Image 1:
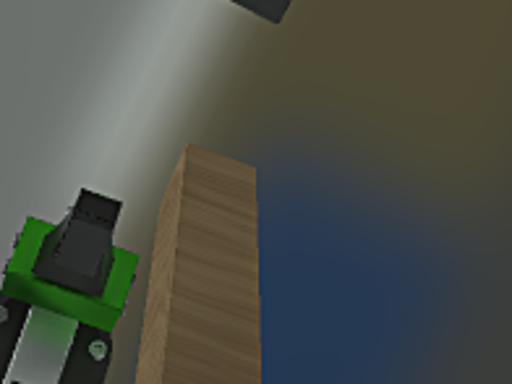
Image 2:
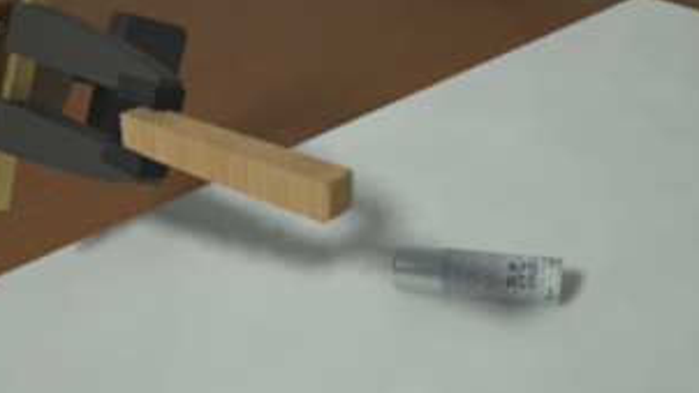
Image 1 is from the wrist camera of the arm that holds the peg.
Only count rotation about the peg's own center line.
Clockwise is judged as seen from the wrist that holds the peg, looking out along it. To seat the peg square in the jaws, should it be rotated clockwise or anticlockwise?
Anticlockwise

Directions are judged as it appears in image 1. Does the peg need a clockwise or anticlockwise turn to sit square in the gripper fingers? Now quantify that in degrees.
21° anticlockwise

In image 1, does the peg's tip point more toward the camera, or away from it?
Away

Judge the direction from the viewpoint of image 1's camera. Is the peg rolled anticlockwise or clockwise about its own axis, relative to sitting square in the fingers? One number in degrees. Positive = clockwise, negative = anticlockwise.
21

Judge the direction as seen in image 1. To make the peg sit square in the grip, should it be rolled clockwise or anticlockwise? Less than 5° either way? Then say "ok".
Anticlockwise
